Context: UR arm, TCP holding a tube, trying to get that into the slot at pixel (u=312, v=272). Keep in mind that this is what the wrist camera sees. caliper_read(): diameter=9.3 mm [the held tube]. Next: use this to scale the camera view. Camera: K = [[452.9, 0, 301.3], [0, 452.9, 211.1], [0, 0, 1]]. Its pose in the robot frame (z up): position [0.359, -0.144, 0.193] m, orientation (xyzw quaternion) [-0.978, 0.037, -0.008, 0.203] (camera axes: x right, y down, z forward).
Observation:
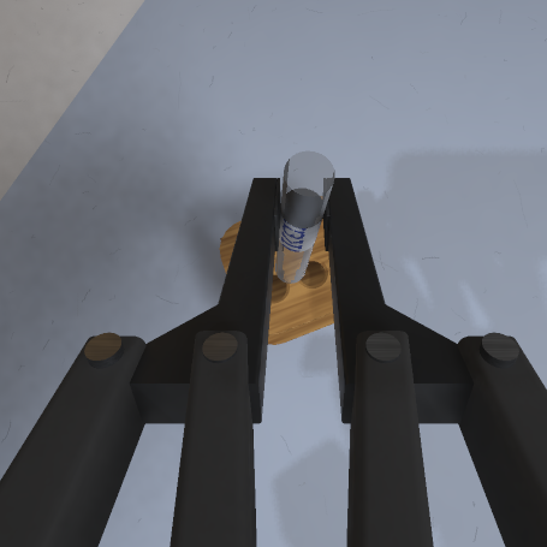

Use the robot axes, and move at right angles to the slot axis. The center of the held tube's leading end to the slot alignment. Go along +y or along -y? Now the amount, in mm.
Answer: +y, 6.5 mm
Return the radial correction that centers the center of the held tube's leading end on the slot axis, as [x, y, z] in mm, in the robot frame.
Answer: [7.8, 6.5, 0.0]
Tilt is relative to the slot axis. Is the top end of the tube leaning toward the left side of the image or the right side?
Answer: Right side
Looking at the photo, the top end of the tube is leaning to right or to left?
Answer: right
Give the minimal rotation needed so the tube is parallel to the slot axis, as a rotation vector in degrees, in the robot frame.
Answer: [0, -4, 0]
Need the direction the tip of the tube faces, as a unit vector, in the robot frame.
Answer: [-0.08, 0.00, -1.00]
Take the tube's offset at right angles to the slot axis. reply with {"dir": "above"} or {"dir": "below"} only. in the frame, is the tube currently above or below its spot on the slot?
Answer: {"dir": "below"}
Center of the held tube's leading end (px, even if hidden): [290, 269]
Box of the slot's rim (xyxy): [298, 260, 325, 285]
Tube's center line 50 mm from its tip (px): [303, 201]
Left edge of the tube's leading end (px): [276, 269]
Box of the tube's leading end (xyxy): [276, 256, 303, 282]
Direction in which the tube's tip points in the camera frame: [-0.08, 0.40, 0.91]
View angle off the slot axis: 16°
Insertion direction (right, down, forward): [0.00, 0.40, 0.92]
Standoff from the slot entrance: 28.9 mm
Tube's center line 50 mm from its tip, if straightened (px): [284, 201]
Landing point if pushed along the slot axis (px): [292, 291]
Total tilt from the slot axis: 5°
